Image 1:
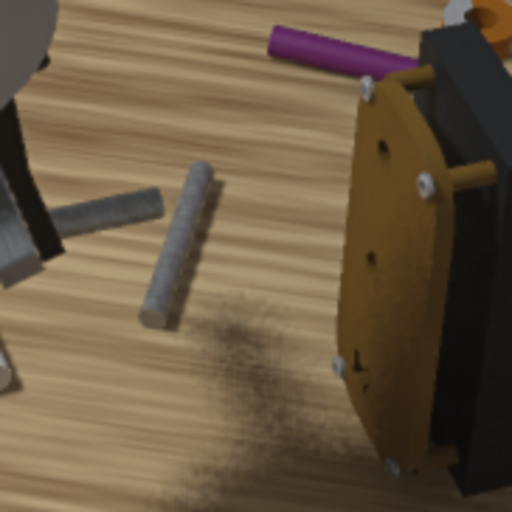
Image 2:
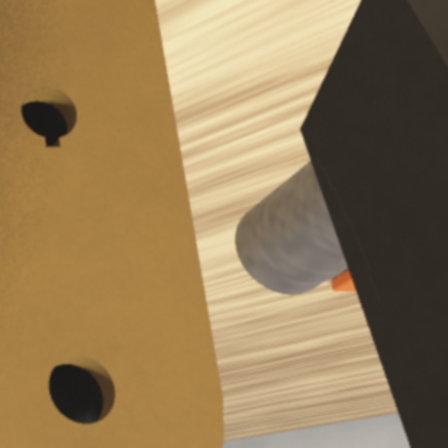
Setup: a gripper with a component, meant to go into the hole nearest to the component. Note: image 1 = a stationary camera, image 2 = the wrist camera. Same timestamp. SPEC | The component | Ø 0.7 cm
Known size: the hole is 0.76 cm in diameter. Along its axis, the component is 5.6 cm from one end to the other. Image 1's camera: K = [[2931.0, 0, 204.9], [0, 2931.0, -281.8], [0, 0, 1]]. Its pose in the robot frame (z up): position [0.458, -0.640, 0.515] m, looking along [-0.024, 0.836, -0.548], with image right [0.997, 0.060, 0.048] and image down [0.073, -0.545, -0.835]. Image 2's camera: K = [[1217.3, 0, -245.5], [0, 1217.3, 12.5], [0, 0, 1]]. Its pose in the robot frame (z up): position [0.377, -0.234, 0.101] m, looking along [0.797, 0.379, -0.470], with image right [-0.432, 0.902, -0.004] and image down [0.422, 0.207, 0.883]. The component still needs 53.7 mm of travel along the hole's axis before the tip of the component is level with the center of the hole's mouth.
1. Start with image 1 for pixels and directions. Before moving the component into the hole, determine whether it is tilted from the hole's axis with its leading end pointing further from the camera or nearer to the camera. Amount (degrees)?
0°
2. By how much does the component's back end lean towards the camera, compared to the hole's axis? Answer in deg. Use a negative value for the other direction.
0
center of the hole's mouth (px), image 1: (384, 155)
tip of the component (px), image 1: (159, 202)
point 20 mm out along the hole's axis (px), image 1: (301, 172)
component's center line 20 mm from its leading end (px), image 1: (72, 220)
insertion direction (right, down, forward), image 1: [0.94, -0.15, 0.31]
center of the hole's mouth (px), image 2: (81, 389)
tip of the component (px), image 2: (281, 248)
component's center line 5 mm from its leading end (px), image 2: (311, 227)
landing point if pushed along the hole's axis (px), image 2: (81, 389)
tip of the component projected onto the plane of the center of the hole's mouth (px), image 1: (384, 155)
